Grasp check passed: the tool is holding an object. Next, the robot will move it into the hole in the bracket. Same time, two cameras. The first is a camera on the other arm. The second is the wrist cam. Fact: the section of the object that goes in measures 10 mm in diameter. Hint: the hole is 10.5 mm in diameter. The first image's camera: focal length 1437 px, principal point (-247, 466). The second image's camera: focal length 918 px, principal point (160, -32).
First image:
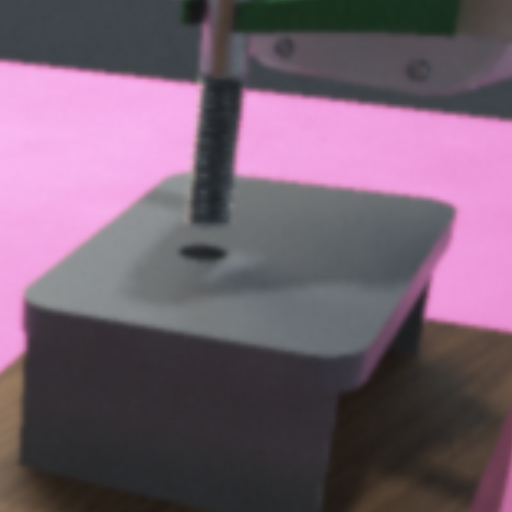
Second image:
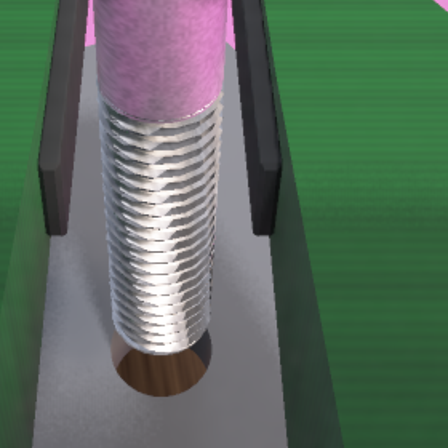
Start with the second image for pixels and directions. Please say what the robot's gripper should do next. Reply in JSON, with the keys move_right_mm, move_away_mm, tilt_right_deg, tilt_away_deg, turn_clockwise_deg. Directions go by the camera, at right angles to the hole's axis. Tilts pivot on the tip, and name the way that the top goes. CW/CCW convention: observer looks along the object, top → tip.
{"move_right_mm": 0.0, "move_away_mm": 0.2, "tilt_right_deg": 0, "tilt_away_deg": 0, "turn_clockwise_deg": 0}
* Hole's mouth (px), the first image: (203, 252)
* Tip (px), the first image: (207, 221)
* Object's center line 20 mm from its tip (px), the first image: (217, 131)
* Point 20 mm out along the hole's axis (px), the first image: (212, 163)
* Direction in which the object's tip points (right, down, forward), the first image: [0.04, 0.88, 0.47]
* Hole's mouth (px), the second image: (161, 347)
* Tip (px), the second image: (161, 310)
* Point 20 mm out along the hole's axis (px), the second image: (161, 229)
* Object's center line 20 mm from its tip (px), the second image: (160, 180)
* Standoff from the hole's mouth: 7.1 mm
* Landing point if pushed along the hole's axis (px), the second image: (161, 348)
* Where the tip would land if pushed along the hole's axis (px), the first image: (203, 252)
